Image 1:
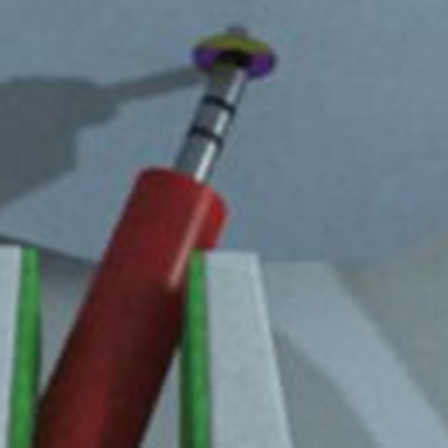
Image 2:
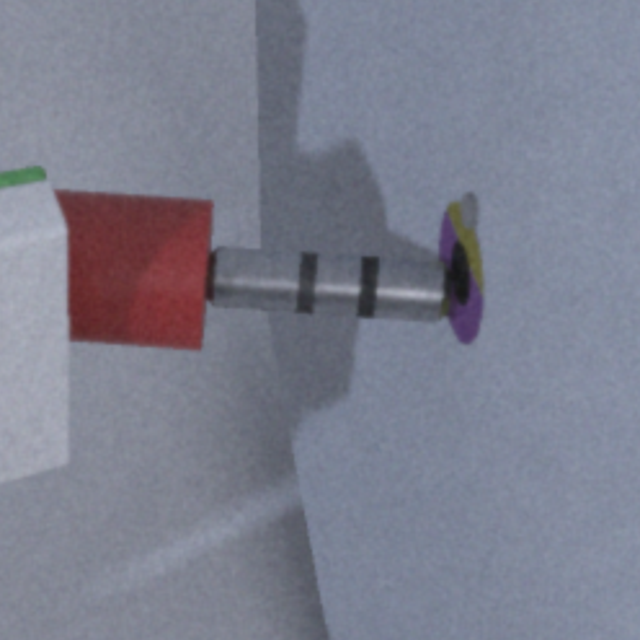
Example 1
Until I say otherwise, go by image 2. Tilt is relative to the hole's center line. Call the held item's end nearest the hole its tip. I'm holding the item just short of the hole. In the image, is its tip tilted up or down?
Down
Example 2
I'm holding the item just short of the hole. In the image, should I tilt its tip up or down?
Up
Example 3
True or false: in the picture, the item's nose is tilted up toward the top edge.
False
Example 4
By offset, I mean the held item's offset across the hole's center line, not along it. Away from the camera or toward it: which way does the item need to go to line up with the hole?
toward
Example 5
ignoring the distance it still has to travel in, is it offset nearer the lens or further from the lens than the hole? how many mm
further from the lens, 1 mm
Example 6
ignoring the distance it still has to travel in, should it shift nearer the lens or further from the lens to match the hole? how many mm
nearer the lens, 1 mm
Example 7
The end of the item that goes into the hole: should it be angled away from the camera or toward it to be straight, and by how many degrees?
Away from the camera, 12°
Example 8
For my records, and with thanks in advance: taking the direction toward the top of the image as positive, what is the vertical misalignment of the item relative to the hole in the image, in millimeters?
-1 mm
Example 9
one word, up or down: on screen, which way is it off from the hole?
down
